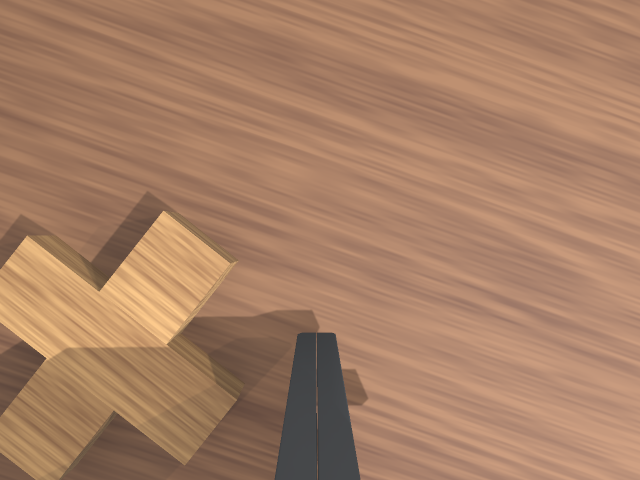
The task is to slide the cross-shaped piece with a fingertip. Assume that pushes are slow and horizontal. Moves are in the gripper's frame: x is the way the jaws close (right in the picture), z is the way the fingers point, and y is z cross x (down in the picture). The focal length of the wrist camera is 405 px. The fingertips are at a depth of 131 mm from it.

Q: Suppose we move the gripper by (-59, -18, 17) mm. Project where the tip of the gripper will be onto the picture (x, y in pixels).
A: (131, 260)

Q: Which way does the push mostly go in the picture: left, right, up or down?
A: left

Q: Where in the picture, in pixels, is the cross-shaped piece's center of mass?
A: (117, 345)

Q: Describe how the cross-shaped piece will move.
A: It slides, and turns counterclockwise by about 30° (seen from above).

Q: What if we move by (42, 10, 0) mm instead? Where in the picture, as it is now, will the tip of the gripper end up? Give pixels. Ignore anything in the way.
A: (440, 350)
